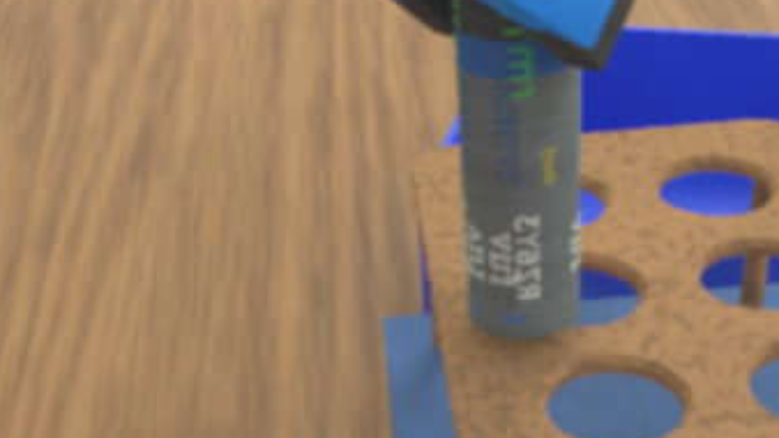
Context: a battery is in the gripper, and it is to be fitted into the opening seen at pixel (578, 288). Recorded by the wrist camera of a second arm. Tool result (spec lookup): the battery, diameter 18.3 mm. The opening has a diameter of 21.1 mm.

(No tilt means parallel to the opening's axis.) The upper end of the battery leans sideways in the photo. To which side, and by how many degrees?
Left, 2°

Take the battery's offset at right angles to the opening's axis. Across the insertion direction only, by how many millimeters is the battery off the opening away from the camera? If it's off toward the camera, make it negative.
-11 mm

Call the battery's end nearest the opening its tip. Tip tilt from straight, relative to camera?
4° toward the camera.

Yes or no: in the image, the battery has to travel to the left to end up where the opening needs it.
No

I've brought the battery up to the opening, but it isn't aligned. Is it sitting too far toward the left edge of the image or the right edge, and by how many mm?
The left edge, 9 mm
